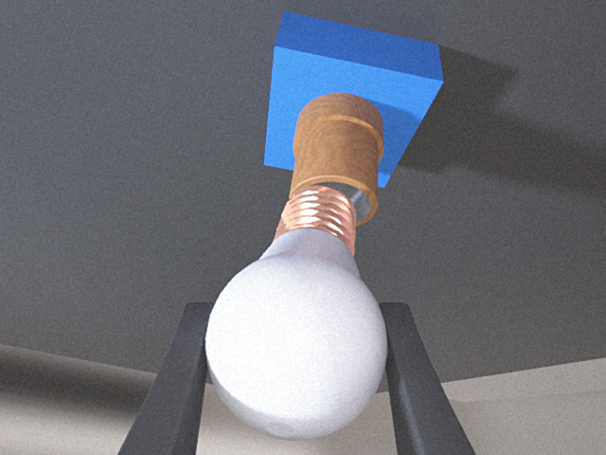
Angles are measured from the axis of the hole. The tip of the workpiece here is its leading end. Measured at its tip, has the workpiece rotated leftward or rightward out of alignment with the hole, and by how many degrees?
Rightward, 2°
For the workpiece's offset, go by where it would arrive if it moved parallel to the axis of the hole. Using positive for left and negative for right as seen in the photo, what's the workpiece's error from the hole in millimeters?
+4.3 mm
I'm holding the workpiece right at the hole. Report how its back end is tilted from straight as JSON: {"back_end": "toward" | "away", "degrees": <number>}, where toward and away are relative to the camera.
{"back_end": "toward", "degrees": 20}
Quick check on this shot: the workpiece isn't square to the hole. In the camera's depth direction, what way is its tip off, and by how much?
Away from the camera, 20°
